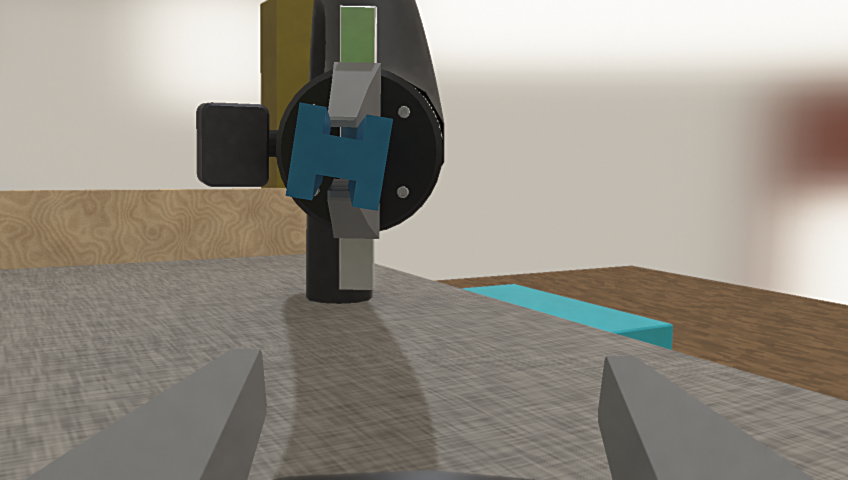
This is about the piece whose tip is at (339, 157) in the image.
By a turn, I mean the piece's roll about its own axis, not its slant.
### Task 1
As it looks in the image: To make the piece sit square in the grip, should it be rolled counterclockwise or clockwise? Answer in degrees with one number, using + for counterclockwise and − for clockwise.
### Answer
8.9
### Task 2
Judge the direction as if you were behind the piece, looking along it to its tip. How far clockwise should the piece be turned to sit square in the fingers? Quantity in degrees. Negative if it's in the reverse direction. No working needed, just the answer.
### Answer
8.9
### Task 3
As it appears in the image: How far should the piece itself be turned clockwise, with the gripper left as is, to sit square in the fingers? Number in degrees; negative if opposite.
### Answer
-8.9
